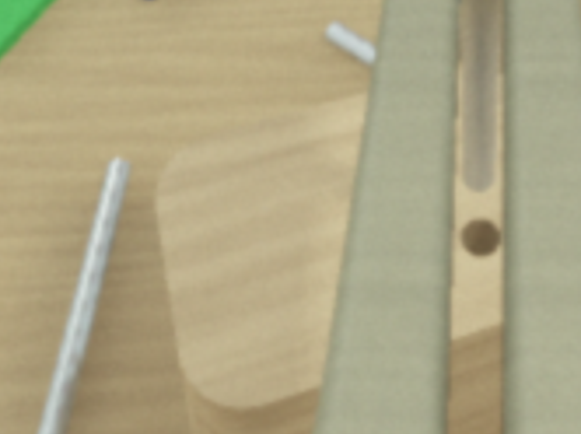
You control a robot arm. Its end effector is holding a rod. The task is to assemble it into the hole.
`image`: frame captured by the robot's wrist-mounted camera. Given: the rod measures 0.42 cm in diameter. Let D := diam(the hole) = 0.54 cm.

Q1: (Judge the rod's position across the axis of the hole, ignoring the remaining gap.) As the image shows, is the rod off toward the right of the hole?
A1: No
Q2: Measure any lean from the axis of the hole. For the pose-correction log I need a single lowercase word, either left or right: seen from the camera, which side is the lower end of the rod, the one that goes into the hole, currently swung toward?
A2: right
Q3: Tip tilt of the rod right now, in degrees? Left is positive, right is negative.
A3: -4°
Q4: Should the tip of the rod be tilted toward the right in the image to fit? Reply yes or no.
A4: no
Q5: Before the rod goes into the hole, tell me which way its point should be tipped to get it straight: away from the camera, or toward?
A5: Toward
